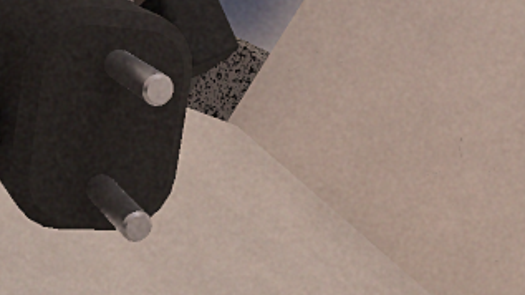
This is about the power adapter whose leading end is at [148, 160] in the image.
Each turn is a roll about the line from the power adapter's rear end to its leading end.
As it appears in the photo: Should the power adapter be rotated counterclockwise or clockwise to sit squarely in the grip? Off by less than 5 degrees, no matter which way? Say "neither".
counterclockwise

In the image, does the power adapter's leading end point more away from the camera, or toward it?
toward

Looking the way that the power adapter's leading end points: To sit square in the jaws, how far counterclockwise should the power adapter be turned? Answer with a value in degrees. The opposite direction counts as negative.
-24

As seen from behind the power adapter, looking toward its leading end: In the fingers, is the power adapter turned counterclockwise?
yes

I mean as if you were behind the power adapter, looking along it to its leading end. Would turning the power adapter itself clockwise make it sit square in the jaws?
yes
